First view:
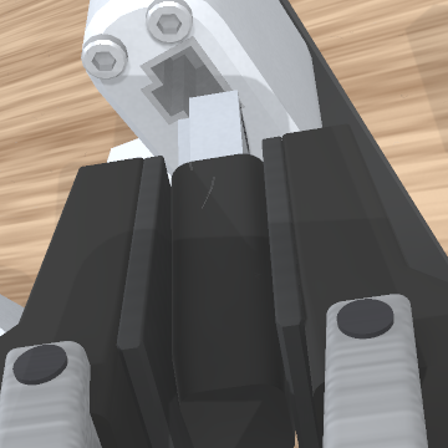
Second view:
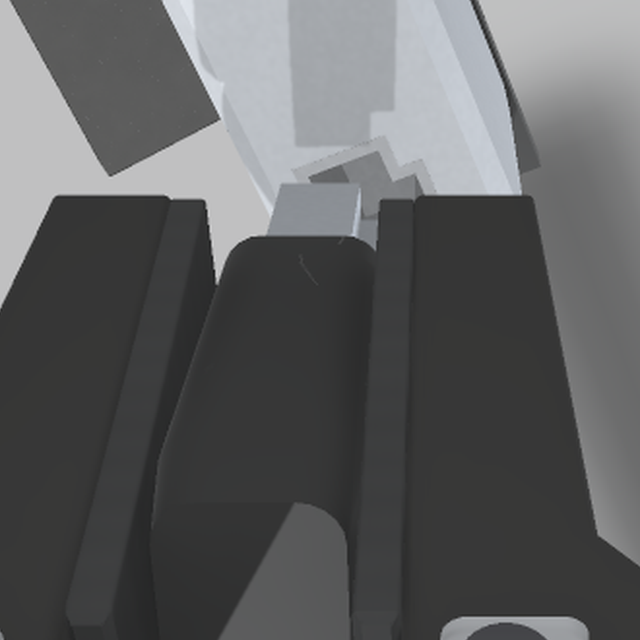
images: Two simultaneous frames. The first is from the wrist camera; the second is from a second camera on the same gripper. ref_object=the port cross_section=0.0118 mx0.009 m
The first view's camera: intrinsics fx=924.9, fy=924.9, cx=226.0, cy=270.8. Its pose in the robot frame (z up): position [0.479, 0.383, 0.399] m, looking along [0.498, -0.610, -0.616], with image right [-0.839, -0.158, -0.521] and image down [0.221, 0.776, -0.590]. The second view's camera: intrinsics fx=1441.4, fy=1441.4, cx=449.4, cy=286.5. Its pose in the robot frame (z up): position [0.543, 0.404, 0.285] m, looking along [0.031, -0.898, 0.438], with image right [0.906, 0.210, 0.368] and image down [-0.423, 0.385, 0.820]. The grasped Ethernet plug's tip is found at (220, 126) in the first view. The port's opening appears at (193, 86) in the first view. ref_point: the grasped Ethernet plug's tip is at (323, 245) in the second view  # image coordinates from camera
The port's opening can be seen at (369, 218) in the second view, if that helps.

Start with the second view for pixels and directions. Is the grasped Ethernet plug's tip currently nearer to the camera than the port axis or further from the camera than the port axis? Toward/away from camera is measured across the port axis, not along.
Nearer
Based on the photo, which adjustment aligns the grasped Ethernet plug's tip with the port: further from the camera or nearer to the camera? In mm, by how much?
Further, 1 mm
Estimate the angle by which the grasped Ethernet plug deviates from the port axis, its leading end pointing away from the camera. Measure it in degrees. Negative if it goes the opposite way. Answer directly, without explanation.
2.0
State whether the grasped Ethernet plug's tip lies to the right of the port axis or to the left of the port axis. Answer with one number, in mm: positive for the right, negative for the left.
-4
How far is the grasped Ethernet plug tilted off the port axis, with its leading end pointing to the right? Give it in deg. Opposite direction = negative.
1.2
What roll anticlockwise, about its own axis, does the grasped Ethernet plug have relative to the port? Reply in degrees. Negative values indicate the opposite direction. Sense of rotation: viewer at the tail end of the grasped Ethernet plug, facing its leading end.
-21.6
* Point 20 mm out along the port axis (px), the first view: (192, 175)
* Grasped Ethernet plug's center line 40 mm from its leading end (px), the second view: (270, 515)
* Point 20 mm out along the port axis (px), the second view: (360, 326)
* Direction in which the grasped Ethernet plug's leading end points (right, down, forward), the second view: [0.00, -0.43, 0.90]
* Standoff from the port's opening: 8 mm
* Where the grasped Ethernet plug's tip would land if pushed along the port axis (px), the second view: (329, 204)
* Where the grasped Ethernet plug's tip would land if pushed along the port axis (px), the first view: (219, 91)
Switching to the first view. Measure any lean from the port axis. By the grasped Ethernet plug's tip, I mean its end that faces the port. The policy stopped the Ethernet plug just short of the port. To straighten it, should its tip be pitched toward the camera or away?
Its tip should be pitched away from the camera.
